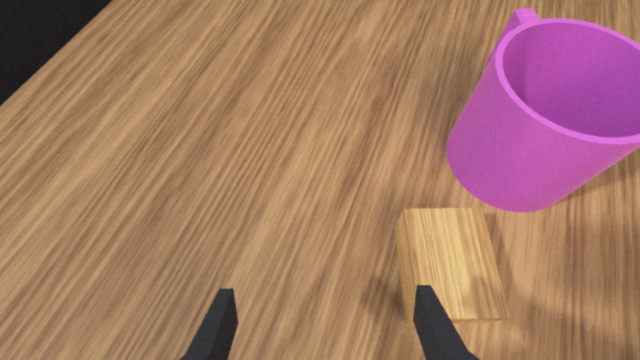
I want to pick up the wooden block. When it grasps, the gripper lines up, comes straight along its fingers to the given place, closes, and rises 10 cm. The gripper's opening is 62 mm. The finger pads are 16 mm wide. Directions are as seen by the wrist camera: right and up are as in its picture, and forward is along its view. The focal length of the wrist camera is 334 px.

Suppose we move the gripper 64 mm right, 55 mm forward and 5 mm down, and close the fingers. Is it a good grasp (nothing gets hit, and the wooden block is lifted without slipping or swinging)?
Yes

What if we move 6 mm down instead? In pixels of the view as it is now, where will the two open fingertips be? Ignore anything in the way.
(236, 323) and (414, 321)

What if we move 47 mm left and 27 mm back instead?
(33, 344) and (266, 341)

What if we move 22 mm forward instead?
(249, 285) and (399, 283)

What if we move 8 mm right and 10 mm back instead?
(251, 318) and (447, 315)

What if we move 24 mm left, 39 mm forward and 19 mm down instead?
(205, 314) and (338, 312)

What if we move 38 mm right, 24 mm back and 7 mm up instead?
(352, 311) and (578, 308)
